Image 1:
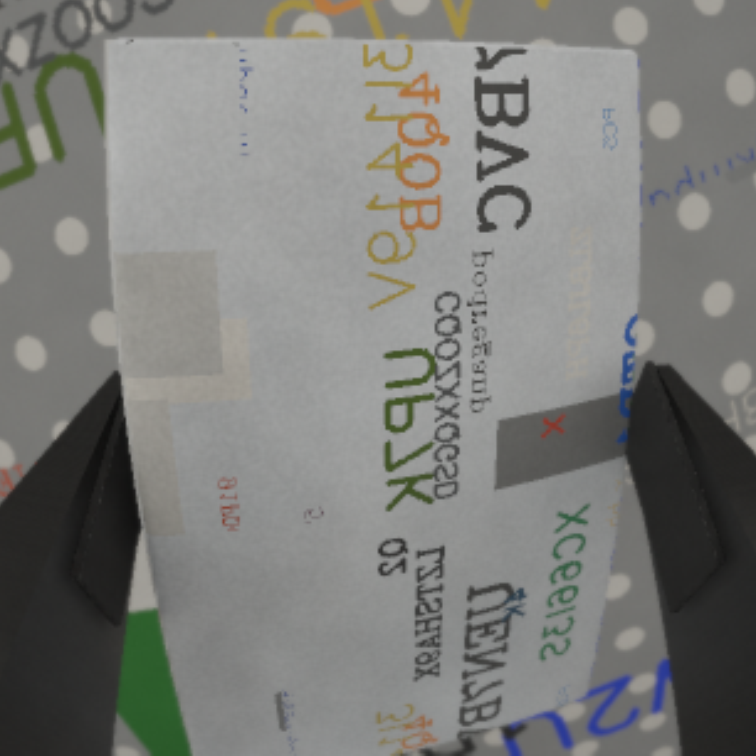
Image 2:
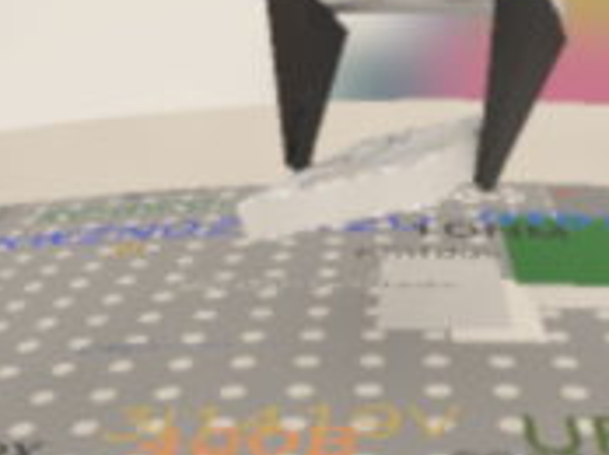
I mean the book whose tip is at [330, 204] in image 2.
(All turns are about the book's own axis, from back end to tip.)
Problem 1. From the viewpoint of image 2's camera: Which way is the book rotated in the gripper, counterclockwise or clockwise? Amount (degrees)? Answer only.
counterclockwise, 16°
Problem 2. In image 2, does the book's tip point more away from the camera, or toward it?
toward
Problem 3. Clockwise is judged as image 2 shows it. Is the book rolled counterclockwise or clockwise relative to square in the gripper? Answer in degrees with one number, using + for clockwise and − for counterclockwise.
-16
